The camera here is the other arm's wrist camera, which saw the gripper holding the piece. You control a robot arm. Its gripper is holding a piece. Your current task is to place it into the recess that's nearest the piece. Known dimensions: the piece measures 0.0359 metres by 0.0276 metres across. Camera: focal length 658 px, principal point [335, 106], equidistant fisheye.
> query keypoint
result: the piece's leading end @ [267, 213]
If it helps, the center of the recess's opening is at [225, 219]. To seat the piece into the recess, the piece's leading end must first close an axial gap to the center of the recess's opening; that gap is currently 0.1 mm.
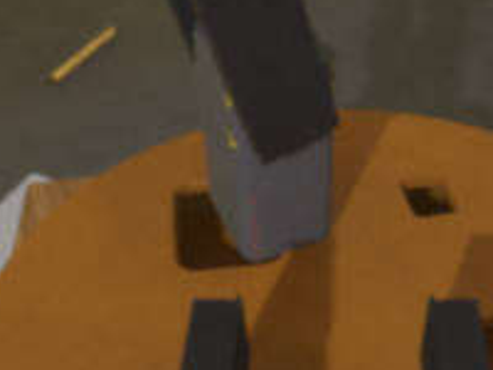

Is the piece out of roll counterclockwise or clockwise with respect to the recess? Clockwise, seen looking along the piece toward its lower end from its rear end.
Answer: counterclockwise
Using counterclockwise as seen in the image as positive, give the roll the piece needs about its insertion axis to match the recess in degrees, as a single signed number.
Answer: -15
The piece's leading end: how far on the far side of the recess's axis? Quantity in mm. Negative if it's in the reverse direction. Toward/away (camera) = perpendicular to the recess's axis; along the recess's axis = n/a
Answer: 1.5
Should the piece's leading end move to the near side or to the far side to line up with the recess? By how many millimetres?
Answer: near side, 1.5 mm
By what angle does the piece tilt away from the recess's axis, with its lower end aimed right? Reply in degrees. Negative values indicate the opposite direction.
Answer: 0
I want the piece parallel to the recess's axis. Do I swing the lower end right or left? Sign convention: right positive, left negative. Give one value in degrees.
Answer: 0
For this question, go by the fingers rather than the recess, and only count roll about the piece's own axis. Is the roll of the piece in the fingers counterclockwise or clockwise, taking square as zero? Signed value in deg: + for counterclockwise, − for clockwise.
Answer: 0
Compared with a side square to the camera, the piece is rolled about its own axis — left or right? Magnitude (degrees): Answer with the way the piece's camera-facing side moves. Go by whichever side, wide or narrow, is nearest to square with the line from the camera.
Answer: right, 21°
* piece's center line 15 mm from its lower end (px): [266, 174]
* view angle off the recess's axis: 48°
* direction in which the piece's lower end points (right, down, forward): [-0.03, 0.85, 0.53]
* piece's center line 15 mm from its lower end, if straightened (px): [266, 174]
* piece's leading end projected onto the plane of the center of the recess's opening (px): [267, 213]
